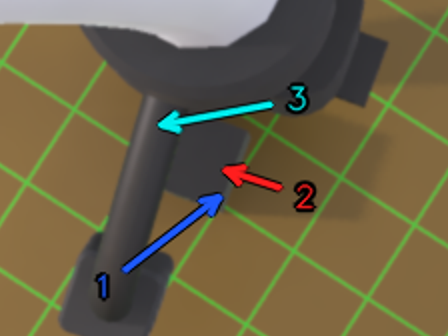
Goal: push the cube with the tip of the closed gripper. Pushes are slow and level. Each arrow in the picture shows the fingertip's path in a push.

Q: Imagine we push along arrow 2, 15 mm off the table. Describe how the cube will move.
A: It slides along with almost no turn.
